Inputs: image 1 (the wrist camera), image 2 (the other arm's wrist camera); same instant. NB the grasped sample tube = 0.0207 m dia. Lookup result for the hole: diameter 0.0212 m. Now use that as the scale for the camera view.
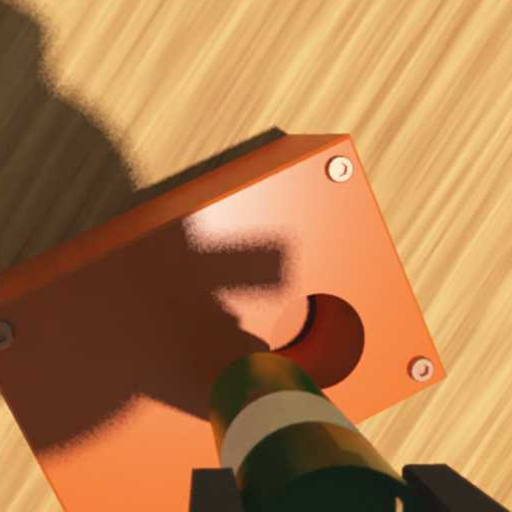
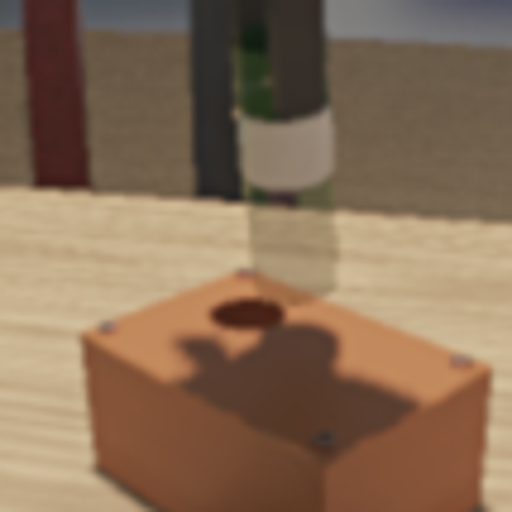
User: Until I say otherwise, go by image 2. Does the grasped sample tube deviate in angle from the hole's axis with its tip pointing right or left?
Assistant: Right
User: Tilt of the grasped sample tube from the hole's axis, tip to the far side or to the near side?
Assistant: Far side
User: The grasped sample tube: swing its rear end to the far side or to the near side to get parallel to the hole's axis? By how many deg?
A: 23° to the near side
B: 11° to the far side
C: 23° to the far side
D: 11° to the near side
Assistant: B
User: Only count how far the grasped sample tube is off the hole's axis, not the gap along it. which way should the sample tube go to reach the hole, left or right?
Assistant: left
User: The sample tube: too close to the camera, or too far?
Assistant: Too close
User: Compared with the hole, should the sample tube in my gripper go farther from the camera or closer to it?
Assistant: It should go farther from the camera.
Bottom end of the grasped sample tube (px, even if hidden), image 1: [262, 405]
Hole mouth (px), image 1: [318, 342]
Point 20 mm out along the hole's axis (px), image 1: [356, 371]
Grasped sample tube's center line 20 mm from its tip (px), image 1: [278, 436]
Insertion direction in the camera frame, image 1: [-0.17, -0.13, 0.98]
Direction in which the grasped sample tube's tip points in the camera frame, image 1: [-0.01, -0.01, 1.00]
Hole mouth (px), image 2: [247, 313]
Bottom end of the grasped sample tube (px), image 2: [296, 283]
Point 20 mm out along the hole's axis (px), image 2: [245, 242]
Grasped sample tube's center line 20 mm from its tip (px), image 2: [291, 213]
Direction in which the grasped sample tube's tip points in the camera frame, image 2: [0.02, 0.85, 0.52]
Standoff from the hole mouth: 14.3 mm
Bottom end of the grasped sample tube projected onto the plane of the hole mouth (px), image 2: [297, 335]
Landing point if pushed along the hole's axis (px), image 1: [242, 381]
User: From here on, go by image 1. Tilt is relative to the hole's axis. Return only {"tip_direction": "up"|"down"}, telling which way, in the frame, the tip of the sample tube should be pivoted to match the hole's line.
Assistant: {"tip_direction": "up"}
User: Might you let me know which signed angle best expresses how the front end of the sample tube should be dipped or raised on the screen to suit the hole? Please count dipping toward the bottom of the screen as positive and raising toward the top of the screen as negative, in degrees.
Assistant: -7°
